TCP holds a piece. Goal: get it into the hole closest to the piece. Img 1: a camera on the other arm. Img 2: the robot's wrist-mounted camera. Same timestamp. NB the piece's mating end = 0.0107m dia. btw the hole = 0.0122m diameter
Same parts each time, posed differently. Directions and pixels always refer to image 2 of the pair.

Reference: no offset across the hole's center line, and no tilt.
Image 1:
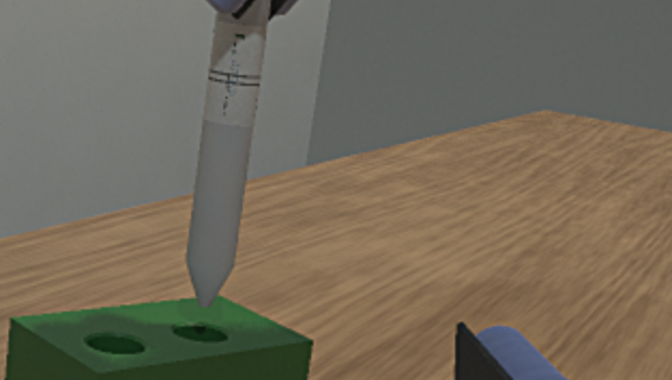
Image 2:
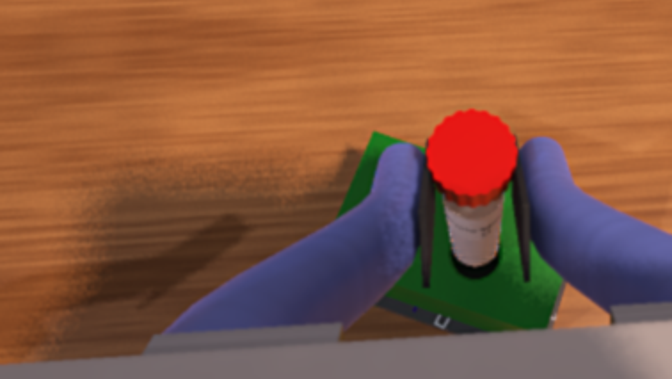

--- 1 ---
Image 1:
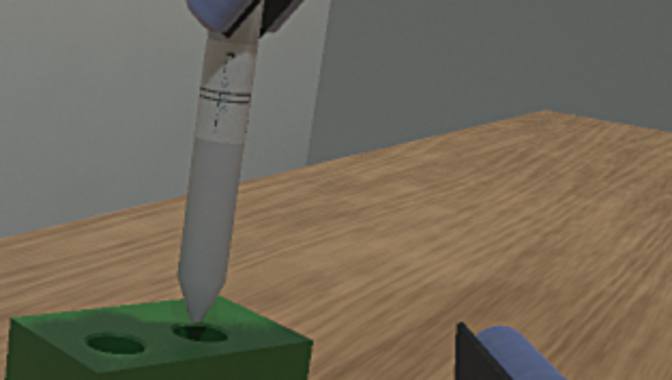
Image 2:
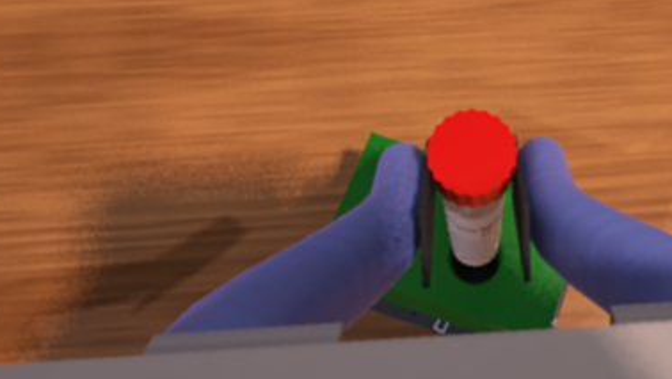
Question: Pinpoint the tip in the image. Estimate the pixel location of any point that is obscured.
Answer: (475, 249)

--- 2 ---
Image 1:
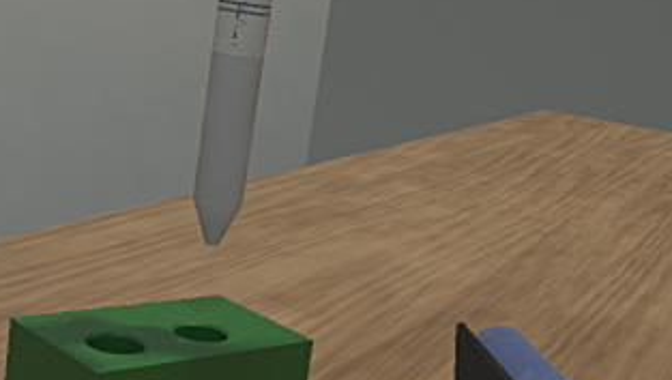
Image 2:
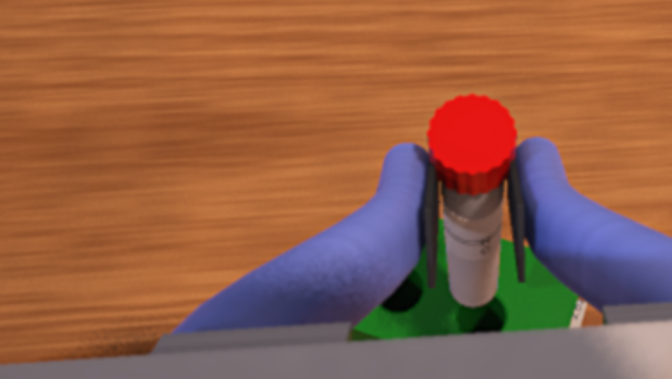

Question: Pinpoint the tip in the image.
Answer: (473, 295)
